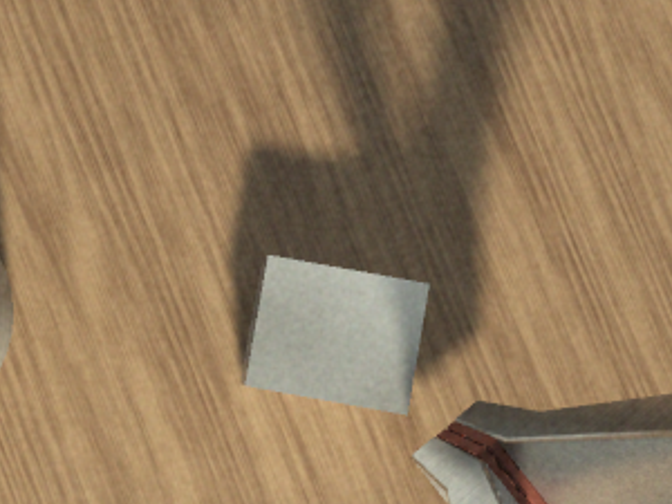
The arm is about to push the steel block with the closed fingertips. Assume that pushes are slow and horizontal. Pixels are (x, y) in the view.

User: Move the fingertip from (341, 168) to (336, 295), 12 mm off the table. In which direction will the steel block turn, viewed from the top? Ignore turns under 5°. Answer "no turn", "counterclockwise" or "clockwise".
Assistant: no turn
